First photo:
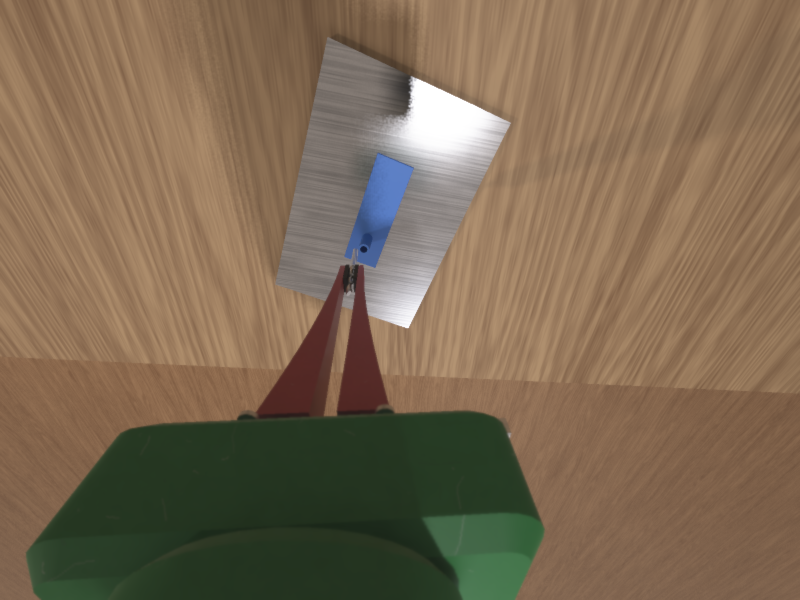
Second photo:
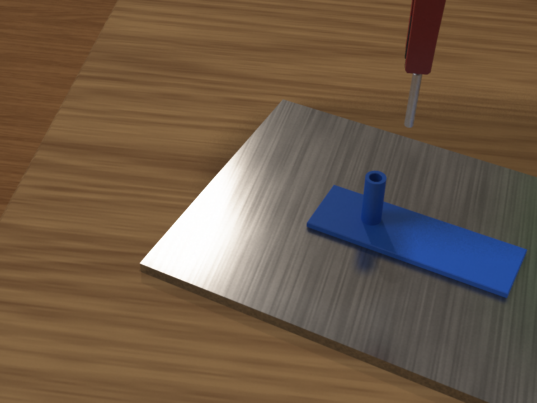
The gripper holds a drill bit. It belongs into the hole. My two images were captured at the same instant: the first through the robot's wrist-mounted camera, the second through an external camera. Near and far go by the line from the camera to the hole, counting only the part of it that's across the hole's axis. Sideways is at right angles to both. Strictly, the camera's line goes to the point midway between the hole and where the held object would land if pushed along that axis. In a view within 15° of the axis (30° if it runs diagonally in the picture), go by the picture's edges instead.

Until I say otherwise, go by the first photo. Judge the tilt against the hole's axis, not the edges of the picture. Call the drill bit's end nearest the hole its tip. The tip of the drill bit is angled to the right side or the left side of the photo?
It is angled to the left side.
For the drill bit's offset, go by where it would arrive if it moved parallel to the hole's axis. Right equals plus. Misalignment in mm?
-4.8 mm
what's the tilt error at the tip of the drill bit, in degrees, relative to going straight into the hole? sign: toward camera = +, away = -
-3°
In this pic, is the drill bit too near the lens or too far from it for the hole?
Too near
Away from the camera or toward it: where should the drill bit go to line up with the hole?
Away from it
